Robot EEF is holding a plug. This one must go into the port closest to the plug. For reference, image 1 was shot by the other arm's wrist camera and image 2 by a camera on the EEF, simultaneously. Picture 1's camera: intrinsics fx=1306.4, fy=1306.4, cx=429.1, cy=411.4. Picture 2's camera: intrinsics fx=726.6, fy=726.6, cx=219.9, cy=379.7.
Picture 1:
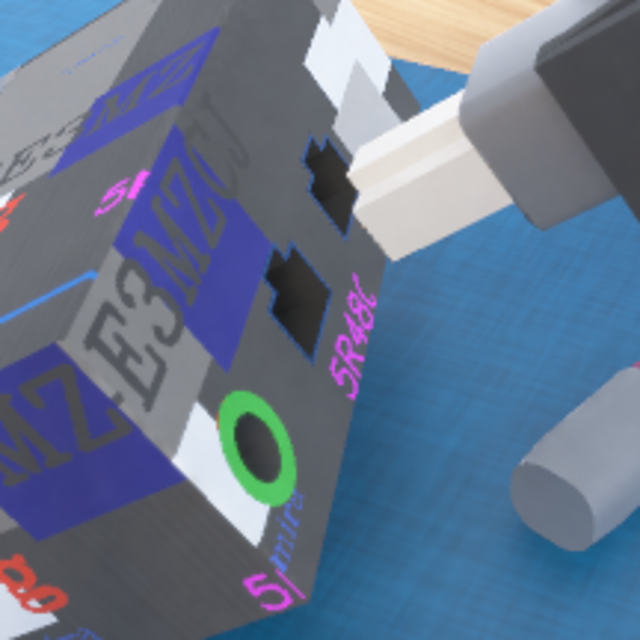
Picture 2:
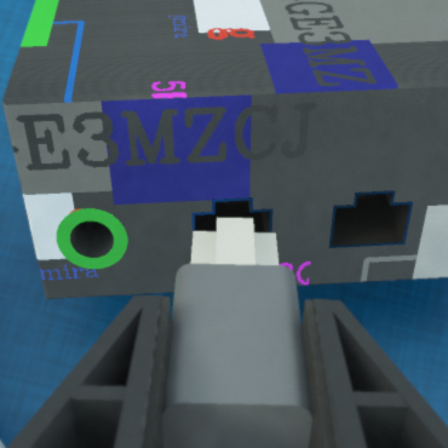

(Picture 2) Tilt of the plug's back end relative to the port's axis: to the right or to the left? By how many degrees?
left, 4 deg
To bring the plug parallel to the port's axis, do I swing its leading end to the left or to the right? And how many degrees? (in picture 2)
left, 4 deg
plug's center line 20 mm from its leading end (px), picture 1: (553, 116)
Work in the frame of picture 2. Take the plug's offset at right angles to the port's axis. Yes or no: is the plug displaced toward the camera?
Yes
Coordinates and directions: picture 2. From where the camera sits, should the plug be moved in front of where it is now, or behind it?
behind
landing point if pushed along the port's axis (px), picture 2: (225, 197)
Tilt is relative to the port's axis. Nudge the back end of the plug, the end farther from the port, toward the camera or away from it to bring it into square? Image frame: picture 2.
Away from it
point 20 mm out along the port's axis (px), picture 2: (244, 307)
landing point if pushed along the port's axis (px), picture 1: (263, 264)
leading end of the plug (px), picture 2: (233, 251)
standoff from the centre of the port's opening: 15.3 mm
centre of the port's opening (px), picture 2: (232, 232)
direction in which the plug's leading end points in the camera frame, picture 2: [0.01, -0.64, 0.77]
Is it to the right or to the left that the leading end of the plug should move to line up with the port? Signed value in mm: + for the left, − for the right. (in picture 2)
-0.3
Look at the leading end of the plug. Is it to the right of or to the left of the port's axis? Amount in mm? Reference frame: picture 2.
left, 0.3 mm
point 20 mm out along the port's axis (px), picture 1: (459, 227)
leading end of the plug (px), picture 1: (384, 204)
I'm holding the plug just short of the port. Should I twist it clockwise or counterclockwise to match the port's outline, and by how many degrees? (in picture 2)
Counterclockwise, 2 degrees.
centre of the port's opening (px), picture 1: (301, 301)
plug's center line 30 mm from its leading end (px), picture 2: (234, 387)
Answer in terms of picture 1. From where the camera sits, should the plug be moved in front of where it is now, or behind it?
behind
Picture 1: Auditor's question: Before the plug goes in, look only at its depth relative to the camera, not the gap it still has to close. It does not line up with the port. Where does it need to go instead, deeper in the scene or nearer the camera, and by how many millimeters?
Deeper in the scene, 4.0 mm
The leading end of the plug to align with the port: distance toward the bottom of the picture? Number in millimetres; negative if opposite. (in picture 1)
5.3
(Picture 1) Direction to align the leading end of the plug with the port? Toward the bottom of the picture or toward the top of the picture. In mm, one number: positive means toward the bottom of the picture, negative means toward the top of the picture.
5.3
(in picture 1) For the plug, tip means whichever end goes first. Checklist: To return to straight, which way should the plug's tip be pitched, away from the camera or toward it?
The tip should be pitched 6° toward the camera.
